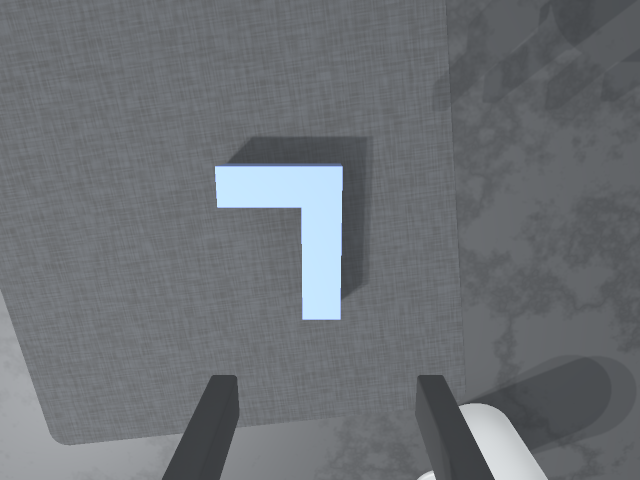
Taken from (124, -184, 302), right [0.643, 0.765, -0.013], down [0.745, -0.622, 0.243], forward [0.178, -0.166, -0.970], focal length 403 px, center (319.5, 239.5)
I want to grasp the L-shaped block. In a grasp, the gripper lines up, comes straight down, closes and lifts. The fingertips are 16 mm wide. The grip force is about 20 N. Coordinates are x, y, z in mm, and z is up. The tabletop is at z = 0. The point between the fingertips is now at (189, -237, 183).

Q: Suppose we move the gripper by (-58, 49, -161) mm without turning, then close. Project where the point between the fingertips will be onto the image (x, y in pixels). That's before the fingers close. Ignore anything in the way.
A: (326, 149)

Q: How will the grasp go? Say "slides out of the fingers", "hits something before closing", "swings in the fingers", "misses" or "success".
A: misses

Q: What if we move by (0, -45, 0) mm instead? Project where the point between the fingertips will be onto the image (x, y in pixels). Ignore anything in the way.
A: (229, 464)

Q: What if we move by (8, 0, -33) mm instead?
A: (338, 358)
